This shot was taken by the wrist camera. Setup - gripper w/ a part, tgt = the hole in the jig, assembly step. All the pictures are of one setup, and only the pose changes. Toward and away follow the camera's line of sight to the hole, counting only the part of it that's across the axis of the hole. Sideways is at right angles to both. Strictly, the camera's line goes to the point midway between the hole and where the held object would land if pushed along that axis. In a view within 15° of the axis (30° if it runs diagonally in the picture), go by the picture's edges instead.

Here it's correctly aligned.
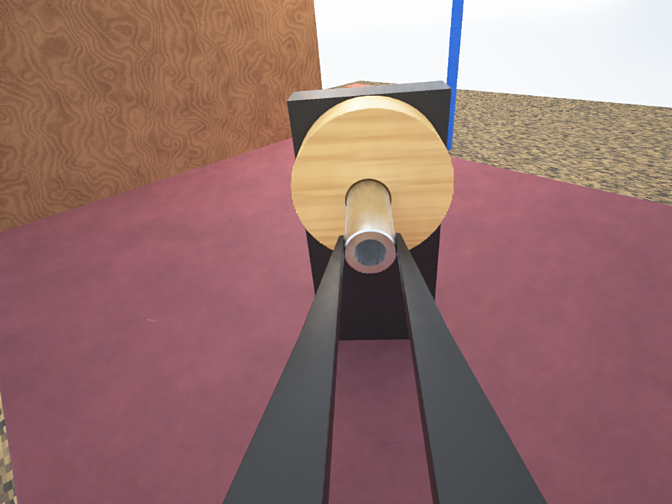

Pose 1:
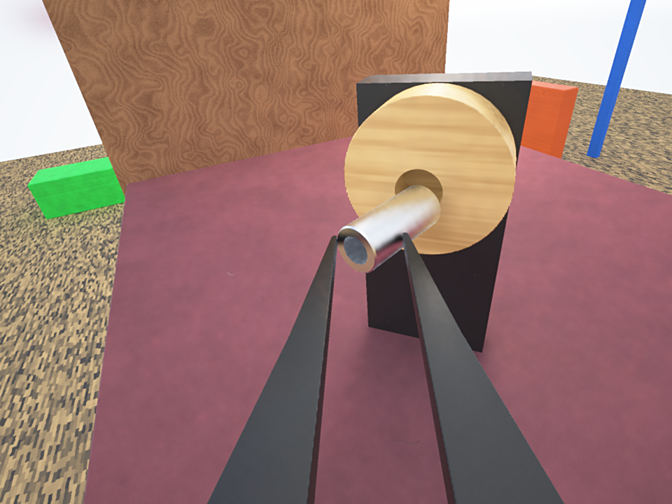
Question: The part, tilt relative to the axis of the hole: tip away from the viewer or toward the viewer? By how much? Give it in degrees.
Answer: 8 deg toward
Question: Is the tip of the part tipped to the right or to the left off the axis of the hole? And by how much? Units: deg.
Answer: 19 deg right
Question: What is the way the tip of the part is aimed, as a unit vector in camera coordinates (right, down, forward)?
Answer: [0.68, -0.44, 0.58]

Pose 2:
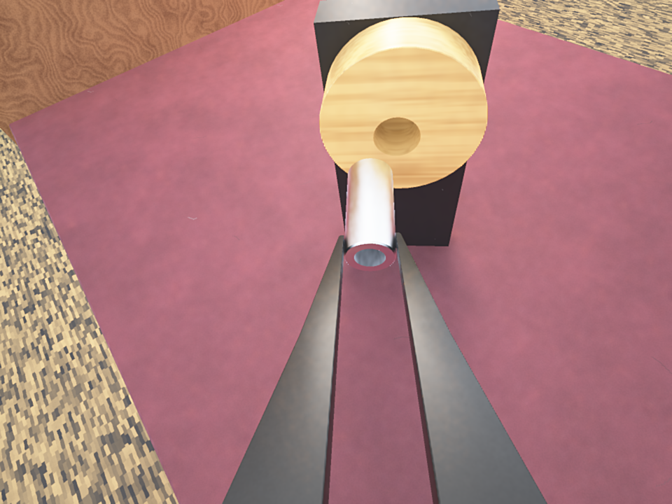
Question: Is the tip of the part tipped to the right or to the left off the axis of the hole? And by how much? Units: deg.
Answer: 3 deg left
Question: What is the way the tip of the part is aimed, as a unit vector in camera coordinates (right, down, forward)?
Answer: [0.05, -0.81, 0.58]

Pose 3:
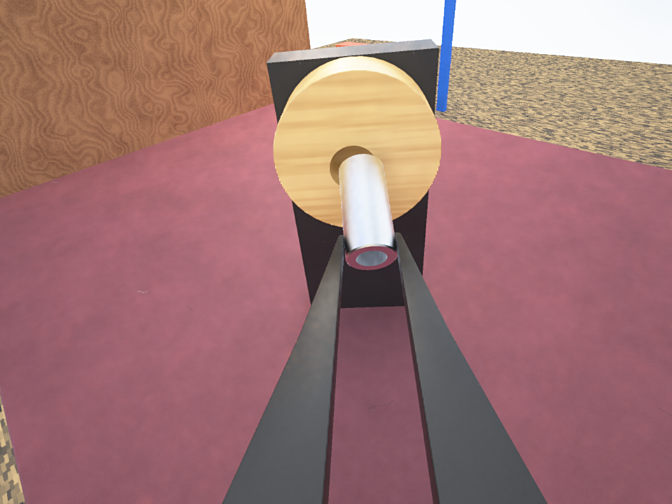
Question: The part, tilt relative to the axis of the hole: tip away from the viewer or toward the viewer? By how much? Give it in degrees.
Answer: 22 deg toward
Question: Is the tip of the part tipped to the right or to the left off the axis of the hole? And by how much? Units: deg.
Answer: 4 deg left
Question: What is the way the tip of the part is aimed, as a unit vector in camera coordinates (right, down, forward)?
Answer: [-0.06, -0.86, 0.51]

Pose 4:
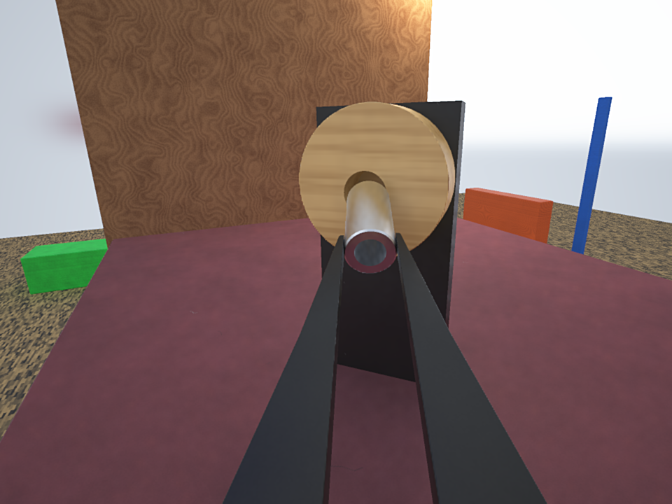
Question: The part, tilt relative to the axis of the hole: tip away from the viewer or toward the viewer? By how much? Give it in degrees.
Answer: 10 deg away
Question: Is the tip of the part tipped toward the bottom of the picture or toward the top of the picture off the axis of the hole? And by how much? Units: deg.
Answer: 23 deg up
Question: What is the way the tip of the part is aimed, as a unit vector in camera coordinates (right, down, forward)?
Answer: [0.05, -0.54, 0.84]

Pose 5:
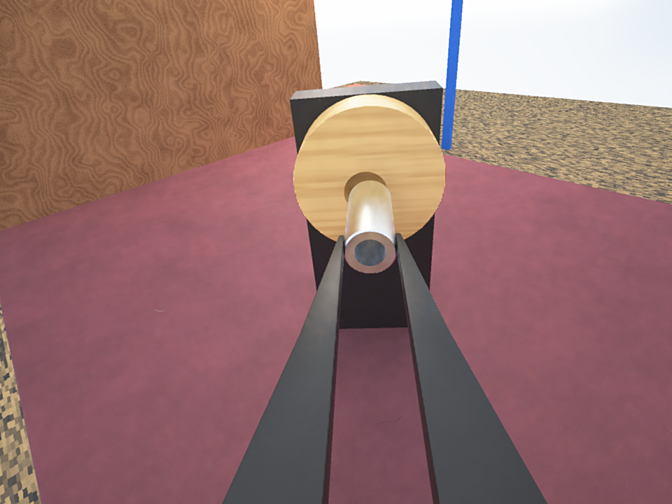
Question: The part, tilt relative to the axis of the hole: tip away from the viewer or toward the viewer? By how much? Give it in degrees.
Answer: 0 deg
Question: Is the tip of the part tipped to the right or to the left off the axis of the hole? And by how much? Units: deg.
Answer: 1 deg right
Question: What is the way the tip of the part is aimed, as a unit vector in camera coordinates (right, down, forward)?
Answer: [0.07, -0.55, 0.83]

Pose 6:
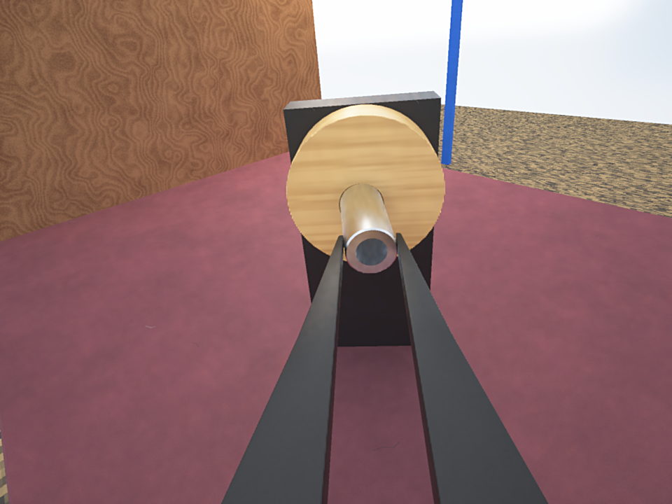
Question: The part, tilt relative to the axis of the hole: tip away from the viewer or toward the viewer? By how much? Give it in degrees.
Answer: 0 deg
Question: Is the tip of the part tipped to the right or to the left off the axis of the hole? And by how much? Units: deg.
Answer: 5 deg left
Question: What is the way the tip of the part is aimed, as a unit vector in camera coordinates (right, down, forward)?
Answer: [-0.03, -0.51, 0.86]

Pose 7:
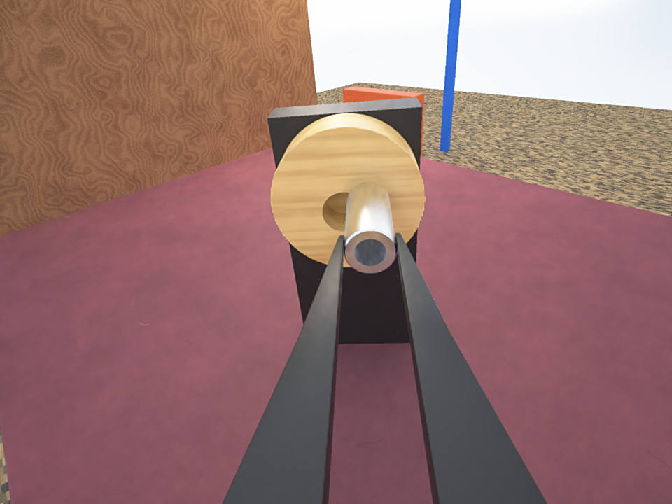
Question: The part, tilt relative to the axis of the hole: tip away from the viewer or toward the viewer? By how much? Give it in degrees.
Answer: 1 deg away
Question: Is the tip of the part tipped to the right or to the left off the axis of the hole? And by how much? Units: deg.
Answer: 0 deg
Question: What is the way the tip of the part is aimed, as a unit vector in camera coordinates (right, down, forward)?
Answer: [0.05, -0.53, 0.84]
